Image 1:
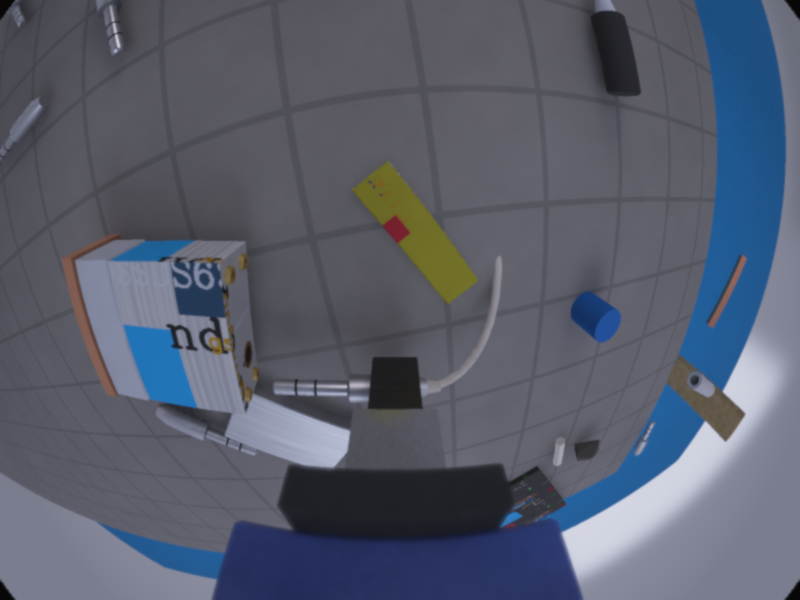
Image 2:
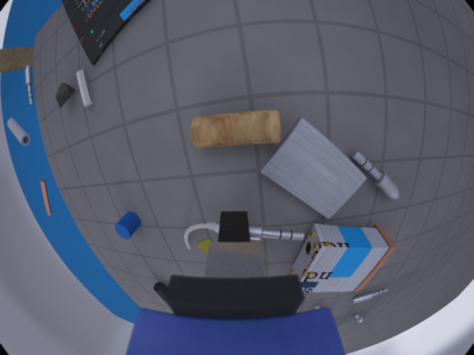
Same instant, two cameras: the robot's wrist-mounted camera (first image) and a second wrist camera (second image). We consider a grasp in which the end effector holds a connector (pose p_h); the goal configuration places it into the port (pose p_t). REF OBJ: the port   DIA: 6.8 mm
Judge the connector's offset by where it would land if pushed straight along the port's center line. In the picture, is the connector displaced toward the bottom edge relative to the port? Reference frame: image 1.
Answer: Yes
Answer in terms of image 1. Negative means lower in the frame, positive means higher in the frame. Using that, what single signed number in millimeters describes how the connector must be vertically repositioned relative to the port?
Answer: +11 mm
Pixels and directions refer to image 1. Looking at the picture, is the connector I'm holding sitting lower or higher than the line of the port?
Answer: lower
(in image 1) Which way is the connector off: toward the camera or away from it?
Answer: Away from the camera, 7 mm.
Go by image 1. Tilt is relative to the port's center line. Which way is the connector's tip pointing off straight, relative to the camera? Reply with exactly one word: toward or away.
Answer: away
